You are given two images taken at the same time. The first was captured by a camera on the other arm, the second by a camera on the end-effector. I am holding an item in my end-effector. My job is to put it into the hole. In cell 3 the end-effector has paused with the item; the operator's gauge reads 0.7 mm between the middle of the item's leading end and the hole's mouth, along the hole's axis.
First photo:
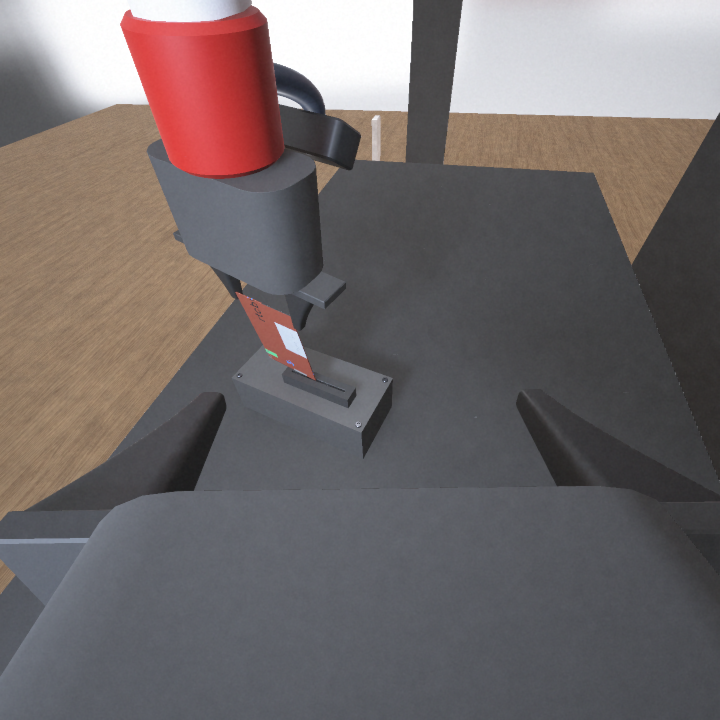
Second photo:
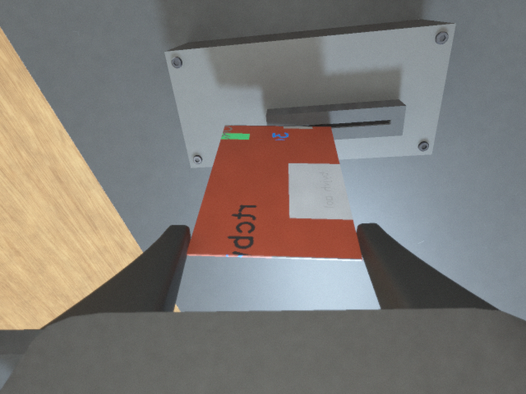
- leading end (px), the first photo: (292, 368)
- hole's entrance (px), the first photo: (317, 380)
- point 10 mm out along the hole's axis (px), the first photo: (316, 373)
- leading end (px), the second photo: (277, 126)
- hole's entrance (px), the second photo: (334, 125)
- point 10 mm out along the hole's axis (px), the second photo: (336, 132)
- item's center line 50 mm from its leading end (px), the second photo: (275, 186)
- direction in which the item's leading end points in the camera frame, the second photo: [0.05, -0.64, 0.77]
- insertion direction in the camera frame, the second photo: [0.07, -0.51, 0.86]
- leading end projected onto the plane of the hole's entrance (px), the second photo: (277, 125)
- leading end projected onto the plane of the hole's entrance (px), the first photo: (292, 369)
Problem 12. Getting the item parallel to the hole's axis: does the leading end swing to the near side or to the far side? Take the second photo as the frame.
far side
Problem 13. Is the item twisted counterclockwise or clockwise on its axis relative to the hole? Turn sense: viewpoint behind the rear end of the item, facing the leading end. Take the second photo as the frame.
clockwise
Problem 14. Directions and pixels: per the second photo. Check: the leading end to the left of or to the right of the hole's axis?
left
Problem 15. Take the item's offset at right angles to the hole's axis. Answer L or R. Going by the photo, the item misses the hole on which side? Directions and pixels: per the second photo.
L
